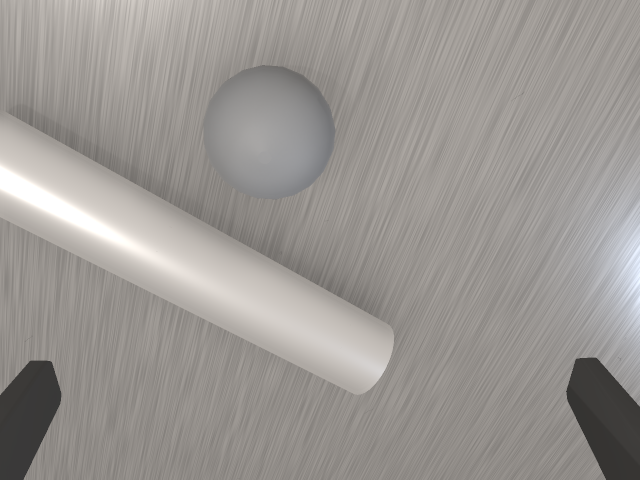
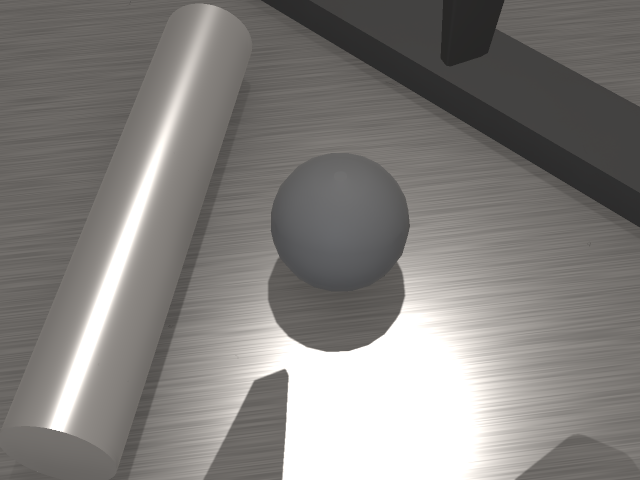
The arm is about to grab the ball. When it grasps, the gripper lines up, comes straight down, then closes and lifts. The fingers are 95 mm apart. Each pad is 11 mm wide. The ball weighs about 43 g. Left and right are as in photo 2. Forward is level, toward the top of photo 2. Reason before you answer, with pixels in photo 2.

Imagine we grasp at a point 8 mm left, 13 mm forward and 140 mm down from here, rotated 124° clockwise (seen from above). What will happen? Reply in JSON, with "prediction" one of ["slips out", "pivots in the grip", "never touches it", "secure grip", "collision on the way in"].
Open fingertips: [213, 218] and [463, 252]
Their height above the table: 22 mm
Way in: clear.
The fingers overlap it by 30 mm from their tips.
Width at the pads: 51 mm
Once gripped, the pads press on it head-on.
Weight: about 43 g
Center of mass: [339, 222], 3 mm horizontally from the middle of where it's gripped
The pads can hold that.
Answer: {"prediction": "secure grip"}
